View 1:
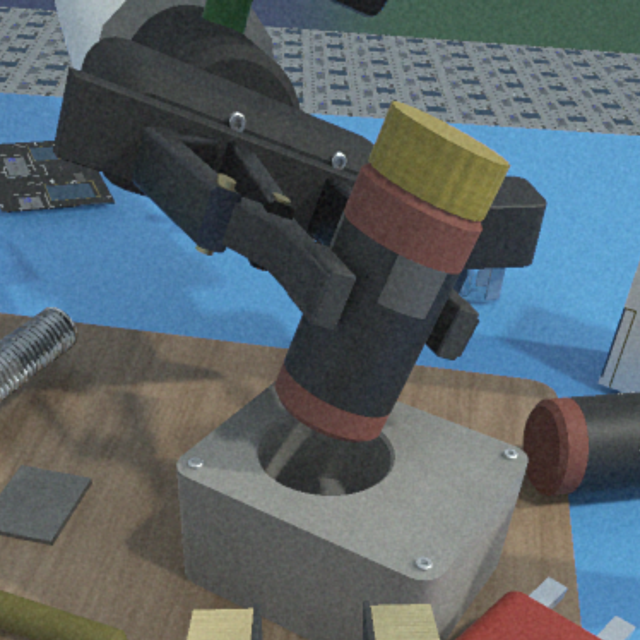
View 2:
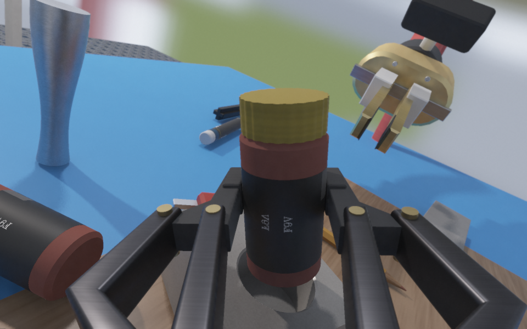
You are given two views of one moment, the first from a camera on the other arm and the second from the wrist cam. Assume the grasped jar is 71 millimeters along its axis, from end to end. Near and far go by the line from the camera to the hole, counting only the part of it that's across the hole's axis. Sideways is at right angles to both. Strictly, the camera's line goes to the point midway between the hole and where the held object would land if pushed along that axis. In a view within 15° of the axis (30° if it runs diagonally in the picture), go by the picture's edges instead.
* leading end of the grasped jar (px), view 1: (325, 413)
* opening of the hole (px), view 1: (324, 450)
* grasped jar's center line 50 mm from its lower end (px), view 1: (409, 227)
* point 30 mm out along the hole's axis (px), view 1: (332, 350)
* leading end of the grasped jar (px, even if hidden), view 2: (283, 262)
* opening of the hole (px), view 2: (277, 273)
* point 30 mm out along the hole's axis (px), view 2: (303, 222)
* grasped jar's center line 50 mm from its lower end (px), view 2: (283, 153)
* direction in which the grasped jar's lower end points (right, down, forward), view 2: [0.03, 0.92, 0.40]
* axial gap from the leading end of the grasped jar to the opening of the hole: 9.7 mm
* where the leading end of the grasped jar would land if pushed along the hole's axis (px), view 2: (275, 278)
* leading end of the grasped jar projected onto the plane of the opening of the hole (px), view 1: (323, 443)

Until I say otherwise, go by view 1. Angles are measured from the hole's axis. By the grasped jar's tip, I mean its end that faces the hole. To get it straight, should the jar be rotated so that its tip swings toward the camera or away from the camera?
Away from the camera

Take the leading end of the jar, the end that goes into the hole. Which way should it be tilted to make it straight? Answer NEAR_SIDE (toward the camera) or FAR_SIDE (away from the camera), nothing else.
FAR_SIDE

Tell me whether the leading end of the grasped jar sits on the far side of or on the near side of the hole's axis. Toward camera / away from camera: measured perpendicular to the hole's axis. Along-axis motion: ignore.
far side

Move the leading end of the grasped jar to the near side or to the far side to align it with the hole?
near side

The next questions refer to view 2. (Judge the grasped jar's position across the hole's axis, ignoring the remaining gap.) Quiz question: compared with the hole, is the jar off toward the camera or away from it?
Toward it

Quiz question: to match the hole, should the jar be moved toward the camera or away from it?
Away from it
